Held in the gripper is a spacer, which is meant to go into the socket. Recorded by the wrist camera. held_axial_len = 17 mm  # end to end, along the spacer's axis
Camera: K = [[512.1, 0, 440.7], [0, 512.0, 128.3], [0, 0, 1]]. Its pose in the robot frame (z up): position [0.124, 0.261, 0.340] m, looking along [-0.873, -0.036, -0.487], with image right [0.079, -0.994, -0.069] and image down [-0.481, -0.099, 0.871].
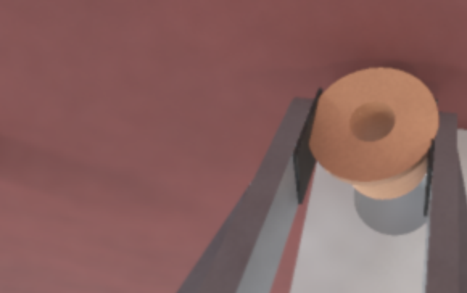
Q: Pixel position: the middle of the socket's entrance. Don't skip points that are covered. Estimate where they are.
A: (395, 194)
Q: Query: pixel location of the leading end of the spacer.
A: (387, 159)
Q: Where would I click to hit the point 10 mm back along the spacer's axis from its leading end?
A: (379, 138)
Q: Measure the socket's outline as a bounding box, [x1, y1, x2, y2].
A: [353, 157, 437, 235]
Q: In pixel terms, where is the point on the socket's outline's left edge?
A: (353, 195)
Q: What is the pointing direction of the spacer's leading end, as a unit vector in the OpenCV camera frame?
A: [0.09, 0.50, 0.86]
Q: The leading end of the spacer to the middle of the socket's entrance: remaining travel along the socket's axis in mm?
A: 13 mm
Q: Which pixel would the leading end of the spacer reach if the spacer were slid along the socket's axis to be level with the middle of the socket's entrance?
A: (388, 181)
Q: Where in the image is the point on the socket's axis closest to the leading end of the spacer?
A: (395, 173)
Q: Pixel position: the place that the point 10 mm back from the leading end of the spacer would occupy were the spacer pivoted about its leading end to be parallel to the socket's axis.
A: (387, 139)
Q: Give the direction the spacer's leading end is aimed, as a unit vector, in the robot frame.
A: [-0.99, -0.17, 0.01]
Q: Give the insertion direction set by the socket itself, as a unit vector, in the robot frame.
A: [-1.00, 0.00, 0.00]
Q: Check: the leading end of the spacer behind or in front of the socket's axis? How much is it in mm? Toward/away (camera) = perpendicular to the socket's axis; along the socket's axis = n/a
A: 4 mm behind
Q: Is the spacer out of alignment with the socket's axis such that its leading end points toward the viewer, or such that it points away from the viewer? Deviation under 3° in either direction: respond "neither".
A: neither
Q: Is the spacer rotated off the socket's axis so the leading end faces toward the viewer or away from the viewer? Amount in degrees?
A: 1.8° toward
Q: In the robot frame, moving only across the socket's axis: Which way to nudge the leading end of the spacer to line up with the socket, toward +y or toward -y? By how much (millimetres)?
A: 2 mm -y
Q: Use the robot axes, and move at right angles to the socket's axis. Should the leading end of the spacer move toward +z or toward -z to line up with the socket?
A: +z
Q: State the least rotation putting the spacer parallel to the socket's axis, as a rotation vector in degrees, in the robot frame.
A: [0, -1, -10]
